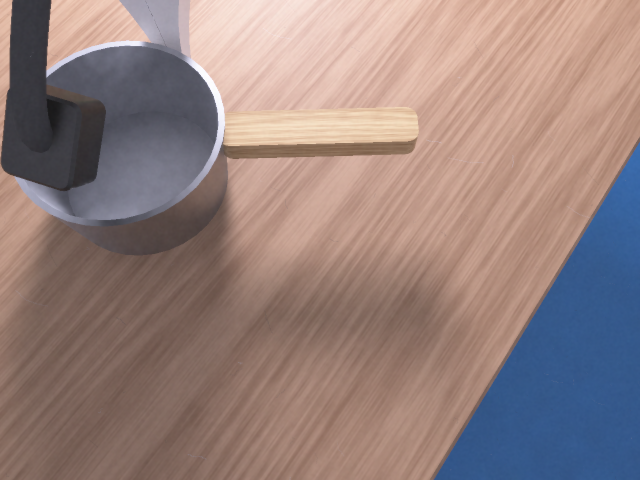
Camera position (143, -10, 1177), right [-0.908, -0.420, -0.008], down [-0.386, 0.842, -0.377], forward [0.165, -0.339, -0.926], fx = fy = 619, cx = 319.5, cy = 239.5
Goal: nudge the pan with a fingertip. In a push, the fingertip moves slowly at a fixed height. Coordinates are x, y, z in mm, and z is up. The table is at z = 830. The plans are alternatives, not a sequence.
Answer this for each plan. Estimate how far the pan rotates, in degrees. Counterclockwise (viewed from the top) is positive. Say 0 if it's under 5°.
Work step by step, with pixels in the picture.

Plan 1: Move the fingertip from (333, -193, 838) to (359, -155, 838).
Center of mass: (148, 160)
Path: (179, 87) to (114, 118)
Looking along the push, its line passes 50 mm right of the center of mass.
Pushing on the right turns it counterclockwise.
Answer: 30

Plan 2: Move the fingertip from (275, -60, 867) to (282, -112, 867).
Center of mass: (148, 160)
Path: (136, 283) to (175, 198)
Looking along the push, its line passes 30 mm right of the center of mass.
Pushing on the right turns it counterclockwise.
Answer: 14
